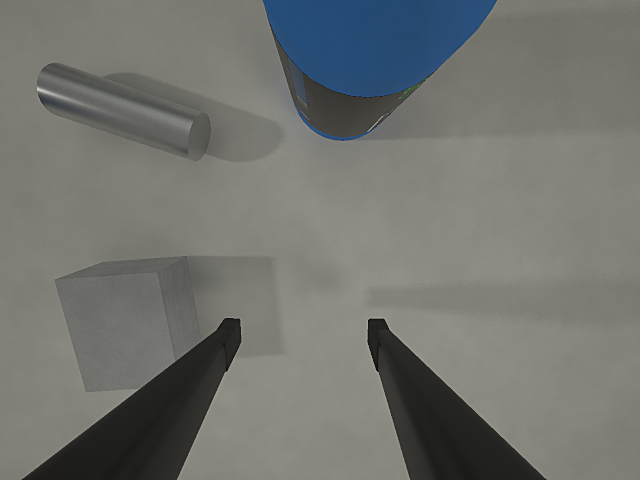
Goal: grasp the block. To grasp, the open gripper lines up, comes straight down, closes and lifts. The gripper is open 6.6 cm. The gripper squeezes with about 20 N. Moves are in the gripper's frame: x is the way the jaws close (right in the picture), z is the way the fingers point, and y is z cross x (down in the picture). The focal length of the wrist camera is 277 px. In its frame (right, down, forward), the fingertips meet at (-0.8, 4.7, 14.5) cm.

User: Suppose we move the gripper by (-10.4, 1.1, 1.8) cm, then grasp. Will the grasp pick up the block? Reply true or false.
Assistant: true

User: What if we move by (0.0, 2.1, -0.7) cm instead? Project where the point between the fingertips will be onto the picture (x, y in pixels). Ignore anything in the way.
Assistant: (304, 374)

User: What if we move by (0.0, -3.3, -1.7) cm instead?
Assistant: (302, 281)

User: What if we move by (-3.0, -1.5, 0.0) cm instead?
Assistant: (246, 303)

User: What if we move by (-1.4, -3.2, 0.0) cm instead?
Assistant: (275, 272)
